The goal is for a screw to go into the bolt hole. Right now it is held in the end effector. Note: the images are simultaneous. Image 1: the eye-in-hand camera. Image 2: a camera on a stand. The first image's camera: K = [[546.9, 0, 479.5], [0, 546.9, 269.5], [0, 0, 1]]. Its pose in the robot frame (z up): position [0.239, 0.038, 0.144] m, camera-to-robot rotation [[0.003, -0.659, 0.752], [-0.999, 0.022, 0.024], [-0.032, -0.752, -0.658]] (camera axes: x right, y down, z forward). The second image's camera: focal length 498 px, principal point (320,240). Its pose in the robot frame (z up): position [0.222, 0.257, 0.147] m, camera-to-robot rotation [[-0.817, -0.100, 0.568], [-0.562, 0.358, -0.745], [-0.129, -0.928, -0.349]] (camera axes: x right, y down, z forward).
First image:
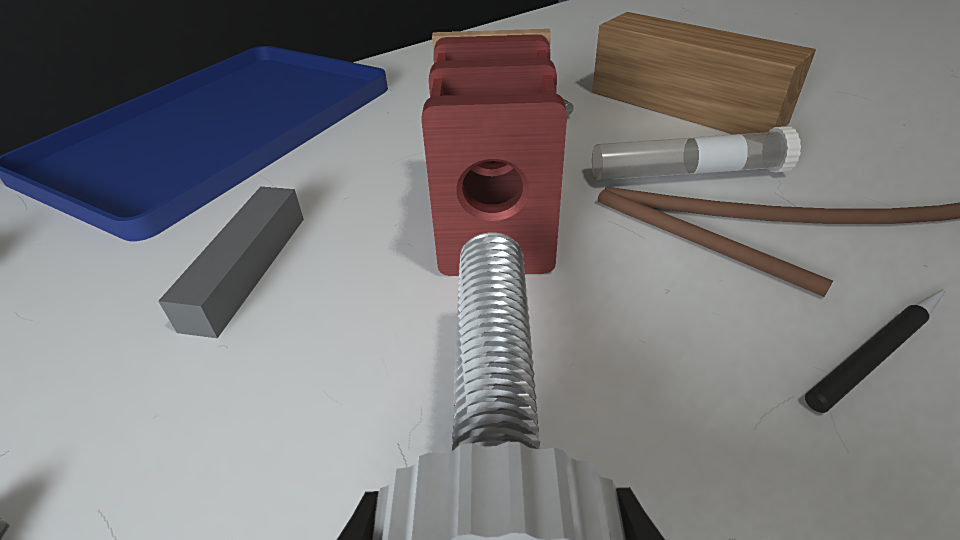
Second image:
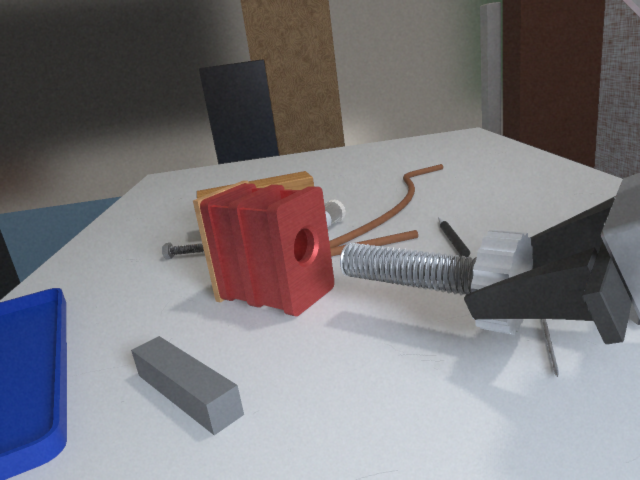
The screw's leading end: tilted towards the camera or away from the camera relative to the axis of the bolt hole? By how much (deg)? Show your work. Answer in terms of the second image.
If it were straight, the screw would be seen about 59° from end-on
It's seen about 59° from end-on
Its tail end leans 59 - 59 = 0°
Answer: 0 deg
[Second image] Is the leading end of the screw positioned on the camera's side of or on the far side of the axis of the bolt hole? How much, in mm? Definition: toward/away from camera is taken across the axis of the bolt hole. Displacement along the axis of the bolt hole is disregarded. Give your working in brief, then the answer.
The second image: leading end at (348,259), bolt hole at (306,246)
The first image: leading end at (491,256), bolt hole at (492,191)
Let g be the gap along the axis, d the offset away from the second image's camera, and s the offset downward in the second image
s ≈ 4.3 mm
In the second image it looks 24.7 mm out along the axis: 0.81 g + 0.59 d - 0.01 s = 24.7
In the first image it looks -1.0 mm across the axis (right is positive): 0.89 d - 0.45 s = -1.0
Solving: g = 29.8 mm, d = 1.1 mm
Answer: 1.1 mm to the far side
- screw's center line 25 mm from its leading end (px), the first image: (492,313)
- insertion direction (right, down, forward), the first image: [0.00, -0.66, 0.75]
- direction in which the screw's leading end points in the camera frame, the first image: [0.00, -0.66, 0.75]
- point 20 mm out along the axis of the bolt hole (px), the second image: (334,249)
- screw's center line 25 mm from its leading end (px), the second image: (387,264)
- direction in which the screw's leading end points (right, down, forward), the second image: [-0.82, -0.10, 0.57]
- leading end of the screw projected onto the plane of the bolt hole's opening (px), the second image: (306,253)
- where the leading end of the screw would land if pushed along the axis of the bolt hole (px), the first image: (490,201)
